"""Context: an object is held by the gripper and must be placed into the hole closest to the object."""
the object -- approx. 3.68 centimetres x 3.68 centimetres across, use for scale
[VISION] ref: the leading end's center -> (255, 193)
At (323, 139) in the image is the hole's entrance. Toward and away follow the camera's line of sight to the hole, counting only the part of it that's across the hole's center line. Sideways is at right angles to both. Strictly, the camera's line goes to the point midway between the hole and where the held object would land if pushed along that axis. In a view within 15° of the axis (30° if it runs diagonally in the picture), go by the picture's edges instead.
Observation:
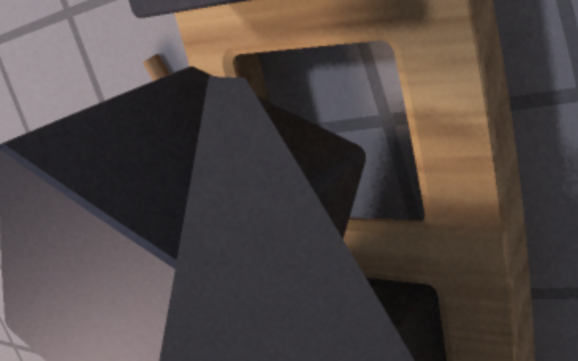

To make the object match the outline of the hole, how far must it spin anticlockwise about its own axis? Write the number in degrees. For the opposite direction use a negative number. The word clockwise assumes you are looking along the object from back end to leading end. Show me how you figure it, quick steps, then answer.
Across its leading end, its midline runs from (180, 151) to (340, 239)
Matched to the hole, that would run from (182, 189) to (342, 197)
So it's rolled about 26° clockwise
Final answer: 26

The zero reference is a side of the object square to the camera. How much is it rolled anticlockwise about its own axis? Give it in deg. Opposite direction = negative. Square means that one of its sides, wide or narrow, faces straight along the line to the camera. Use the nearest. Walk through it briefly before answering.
Across its leading end, its midline runs from (180, 151) to (340, 239)
Square to the camera, that would run from (200, 110) to (310, 276)
So it's rolled about 36° anticlockwise
Final answer: 36

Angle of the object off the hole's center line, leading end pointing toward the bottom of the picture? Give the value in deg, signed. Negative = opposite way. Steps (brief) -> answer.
Leading end at (255, 193)
30 mm back along its center line: (137, 270)
If it were straight, that would be at (142, 282)
The difference has a component of 12.2 px toward the top of the picture
At about 6.7 px/mm, that's 12.2 / 6.7 = 1.8 mm
Its back end leans asin(1.8 / 30) = 3° that way, so its leading end points toward the bottom of the picture
Final answer: 3

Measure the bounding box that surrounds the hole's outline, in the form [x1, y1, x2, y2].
[227, 41, 424, 227]

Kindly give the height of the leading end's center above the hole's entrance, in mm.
24.3 mm

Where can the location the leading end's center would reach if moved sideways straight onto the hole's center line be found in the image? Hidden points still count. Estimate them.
(255, 193)

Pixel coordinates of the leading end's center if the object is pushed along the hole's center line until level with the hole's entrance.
(323, 138)

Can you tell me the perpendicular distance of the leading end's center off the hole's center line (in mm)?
0.1 mm
